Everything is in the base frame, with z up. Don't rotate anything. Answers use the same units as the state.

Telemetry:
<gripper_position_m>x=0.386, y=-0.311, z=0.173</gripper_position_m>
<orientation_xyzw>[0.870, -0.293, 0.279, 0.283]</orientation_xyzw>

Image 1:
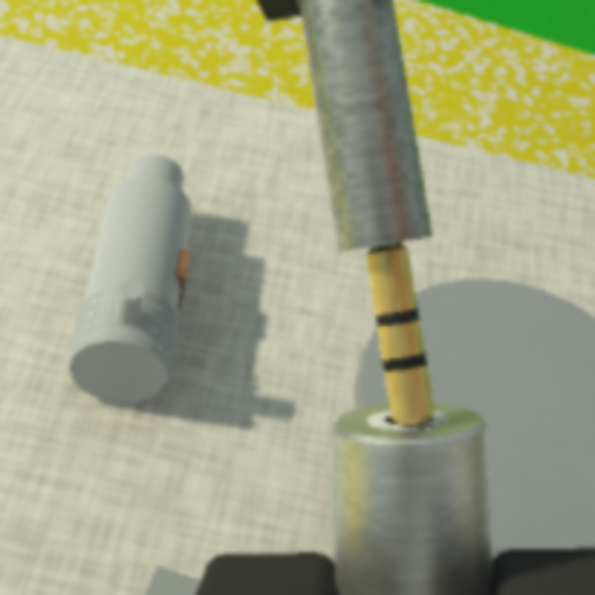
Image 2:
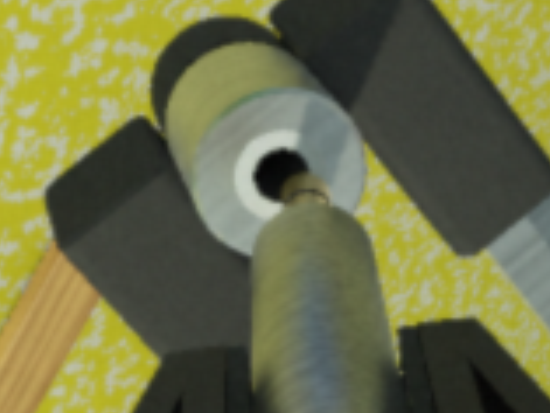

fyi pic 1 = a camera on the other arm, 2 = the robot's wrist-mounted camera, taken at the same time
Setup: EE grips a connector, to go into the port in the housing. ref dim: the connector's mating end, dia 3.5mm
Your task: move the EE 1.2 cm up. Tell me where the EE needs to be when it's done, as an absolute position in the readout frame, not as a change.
x=0.386, y=-0.311, z=0.185

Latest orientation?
[0.870, -0.293, 0.279, 0.283]
